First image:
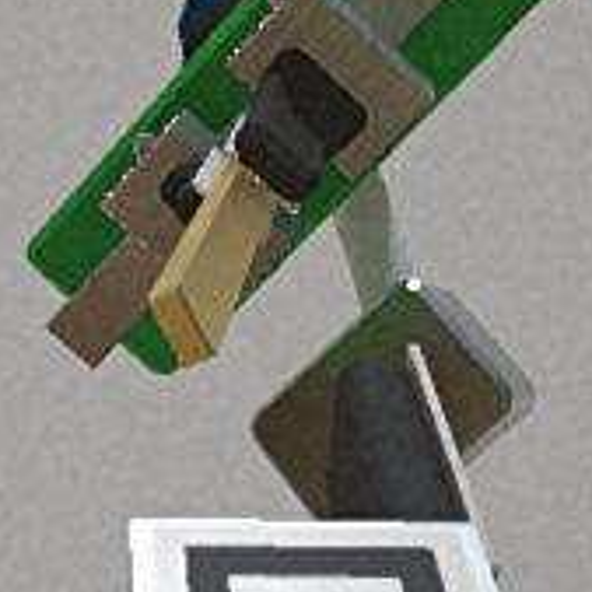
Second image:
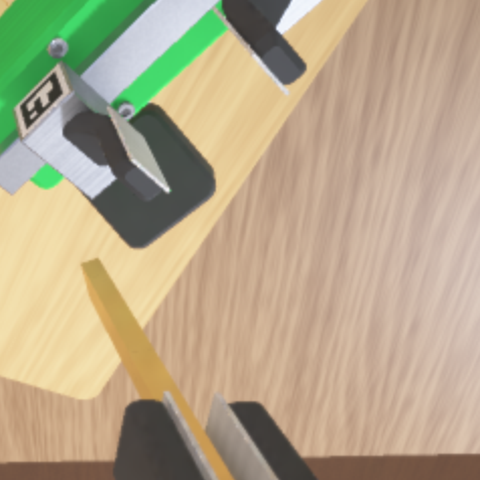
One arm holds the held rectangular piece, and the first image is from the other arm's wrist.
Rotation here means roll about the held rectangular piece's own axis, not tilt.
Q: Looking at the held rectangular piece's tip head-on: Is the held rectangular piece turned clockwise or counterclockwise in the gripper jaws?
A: Clockwise
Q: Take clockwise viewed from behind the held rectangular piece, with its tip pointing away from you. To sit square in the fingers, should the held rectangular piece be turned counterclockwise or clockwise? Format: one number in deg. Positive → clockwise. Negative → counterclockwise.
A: 21
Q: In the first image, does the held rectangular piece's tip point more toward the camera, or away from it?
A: Toward
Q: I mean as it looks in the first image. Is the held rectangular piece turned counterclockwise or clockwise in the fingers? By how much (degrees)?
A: Clockwise, 21°
